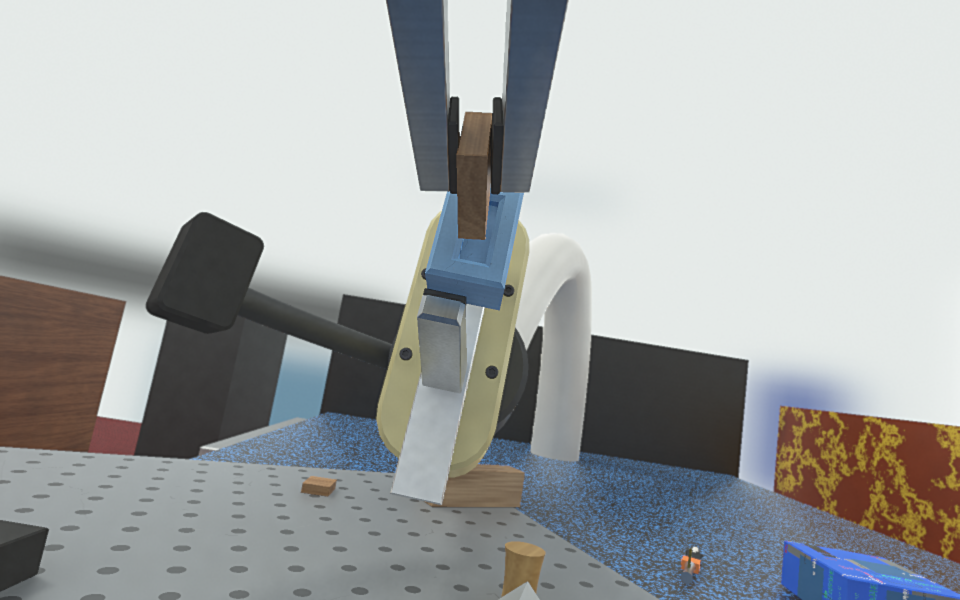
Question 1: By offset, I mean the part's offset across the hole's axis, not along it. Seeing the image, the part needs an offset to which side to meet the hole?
The right

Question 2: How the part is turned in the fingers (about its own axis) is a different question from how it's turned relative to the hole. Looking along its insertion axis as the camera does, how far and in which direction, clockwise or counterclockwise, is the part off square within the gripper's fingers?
It's 4° clockwise off square in the fingers.

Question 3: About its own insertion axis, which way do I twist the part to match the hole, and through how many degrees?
Clockwise, through 7 degrees.

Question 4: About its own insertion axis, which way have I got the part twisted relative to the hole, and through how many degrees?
Counterclockwise, through 7 degrees.

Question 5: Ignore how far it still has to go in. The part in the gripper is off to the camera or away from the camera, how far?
To the camera, 1.4 mm.

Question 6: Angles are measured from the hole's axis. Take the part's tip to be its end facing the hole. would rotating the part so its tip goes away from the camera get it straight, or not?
yes

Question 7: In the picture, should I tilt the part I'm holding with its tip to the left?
Yes
